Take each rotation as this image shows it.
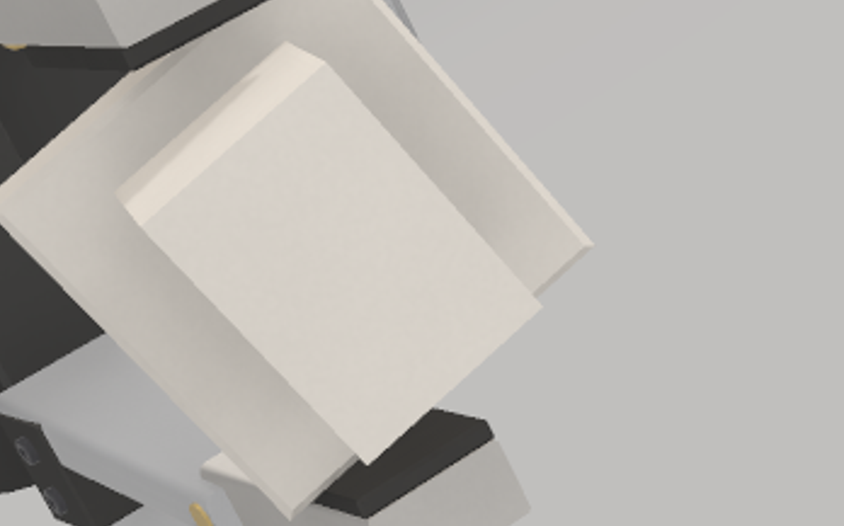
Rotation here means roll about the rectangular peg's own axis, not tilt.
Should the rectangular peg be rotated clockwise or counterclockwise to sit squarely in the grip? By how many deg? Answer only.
16° clockwise
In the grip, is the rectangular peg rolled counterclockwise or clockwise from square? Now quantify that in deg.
16° counterclockwise
